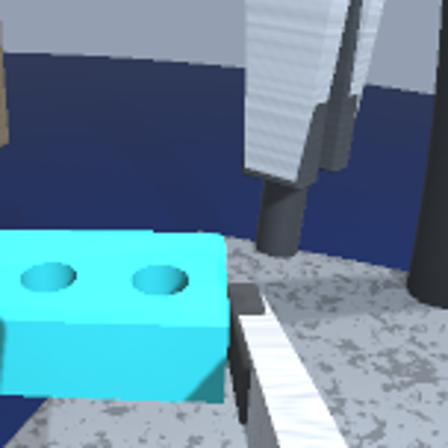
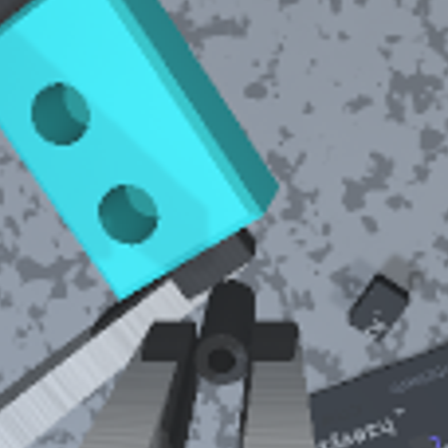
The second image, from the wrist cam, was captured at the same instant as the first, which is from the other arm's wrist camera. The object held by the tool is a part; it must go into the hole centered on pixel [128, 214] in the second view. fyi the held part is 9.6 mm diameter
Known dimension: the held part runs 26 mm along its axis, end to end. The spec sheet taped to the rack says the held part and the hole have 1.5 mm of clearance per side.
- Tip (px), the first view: (275, 248)
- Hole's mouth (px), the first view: (160, 279)
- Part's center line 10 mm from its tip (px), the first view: (282, 206)
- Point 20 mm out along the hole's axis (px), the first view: (159, 194)
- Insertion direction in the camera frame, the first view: [0.01, 0.81, 0.58]
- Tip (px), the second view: (231, 302)
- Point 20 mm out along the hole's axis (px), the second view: (94, 248)
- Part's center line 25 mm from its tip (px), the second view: (221, 358)
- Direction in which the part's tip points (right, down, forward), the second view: [-0.03, -0.44, 0.90]
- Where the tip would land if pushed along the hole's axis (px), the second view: (235, 295)
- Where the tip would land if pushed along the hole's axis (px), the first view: (274, 261)

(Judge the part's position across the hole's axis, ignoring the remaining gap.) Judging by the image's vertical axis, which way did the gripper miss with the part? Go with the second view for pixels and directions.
Down

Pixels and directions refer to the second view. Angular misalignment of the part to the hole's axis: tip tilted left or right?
Left

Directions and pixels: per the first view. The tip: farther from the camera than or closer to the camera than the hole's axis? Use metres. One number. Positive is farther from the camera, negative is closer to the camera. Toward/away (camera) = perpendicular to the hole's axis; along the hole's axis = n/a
0.0104

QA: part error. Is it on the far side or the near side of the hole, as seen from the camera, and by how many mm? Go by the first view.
Far side, 10.4 mm

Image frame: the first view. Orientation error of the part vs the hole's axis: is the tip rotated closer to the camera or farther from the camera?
Closer
